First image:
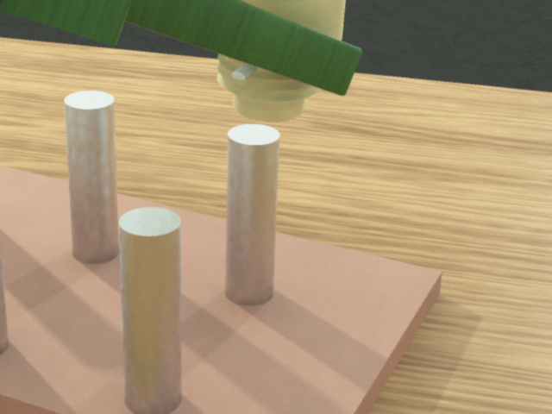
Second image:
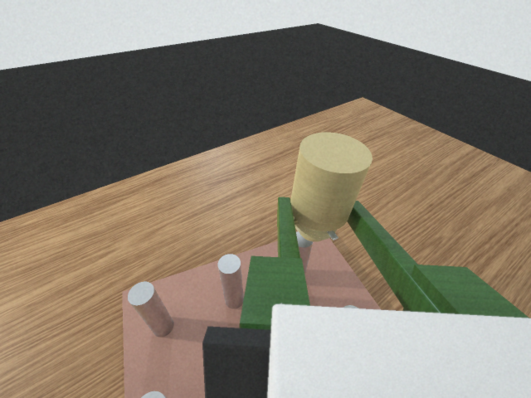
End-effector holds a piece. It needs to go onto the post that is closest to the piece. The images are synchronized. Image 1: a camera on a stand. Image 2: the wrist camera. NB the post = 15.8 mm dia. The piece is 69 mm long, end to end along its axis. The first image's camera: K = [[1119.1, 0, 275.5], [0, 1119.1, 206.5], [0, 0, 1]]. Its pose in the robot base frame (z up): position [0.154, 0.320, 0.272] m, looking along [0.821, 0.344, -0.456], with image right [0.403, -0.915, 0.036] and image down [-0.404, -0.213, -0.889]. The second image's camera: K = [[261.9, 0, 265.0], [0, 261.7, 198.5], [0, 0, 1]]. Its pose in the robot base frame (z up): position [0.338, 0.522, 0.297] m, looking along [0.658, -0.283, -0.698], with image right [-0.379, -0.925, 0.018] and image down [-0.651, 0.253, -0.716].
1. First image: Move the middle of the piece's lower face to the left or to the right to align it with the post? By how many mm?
left, 4.1 mm

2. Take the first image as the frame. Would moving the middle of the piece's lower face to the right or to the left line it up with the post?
left

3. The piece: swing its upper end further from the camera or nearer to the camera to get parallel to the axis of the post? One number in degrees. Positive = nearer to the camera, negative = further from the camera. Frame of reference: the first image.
-2
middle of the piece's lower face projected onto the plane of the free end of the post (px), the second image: (310, 239)
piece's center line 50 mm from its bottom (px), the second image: (327, 177)

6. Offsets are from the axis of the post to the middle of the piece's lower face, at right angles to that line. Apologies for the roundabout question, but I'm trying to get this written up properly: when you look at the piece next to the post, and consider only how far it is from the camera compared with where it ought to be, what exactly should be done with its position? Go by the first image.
Move it farther from the camera
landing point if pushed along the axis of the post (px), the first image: (267, 140)
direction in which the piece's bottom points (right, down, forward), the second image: [-0.05, 0.71, 0.70]
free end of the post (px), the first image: (253, 134)
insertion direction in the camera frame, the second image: [-0.02, 0.72, 0.70]
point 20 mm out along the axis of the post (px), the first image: (255, 71)
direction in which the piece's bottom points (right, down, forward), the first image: [-0.06, 0.88, 0.48]
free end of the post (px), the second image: (302, 238)
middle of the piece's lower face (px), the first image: (268, 107)
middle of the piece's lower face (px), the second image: (312, 230)
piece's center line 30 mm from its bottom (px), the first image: (274, 9)

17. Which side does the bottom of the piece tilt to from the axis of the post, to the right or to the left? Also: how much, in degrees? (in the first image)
left, 1°

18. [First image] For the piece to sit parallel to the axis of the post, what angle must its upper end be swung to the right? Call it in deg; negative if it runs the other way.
-1
